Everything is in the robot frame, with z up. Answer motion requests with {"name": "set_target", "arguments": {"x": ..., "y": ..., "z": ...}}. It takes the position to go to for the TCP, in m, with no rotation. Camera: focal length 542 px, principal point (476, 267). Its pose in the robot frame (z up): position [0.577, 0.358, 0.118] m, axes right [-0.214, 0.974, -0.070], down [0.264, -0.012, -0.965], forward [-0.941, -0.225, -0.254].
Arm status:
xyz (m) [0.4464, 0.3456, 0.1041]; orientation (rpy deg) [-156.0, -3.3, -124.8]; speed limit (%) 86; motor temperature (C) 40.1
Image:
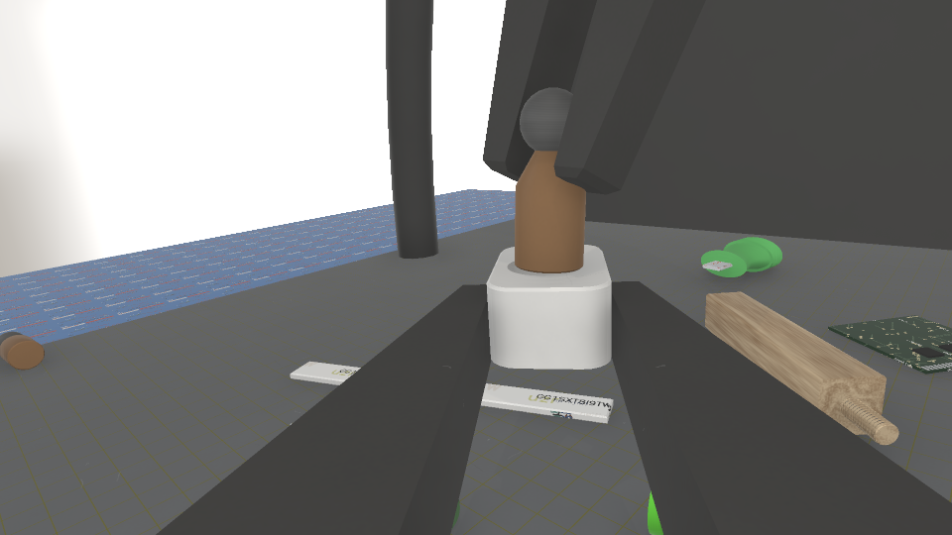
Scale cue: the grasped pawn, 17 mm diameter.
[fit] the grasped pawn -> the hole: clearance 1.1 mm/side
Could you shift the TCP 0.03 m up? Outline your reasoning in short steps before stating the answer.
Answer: Now at [0.4464, 0.3456, 0.1041]
Move by [0.0000, 0.0000, 0.0300]
x: 0.4464 + 0.0000 = 0.4464
y: 0.3456 + 0.0000 = 0.3456
z: 0.1041 + 0.0300 = 0.1341
So: {"name": "set_target", "arguments": {"x": 0.4464, "y": 0.3456, "z": 0.1341}}
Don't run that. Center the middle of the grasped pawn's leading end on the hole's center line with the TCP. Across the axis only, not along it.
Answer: {"name": "set_target", "arguments": {"x": 0.4437, "y": 0.3444, "z": 0.1041}}
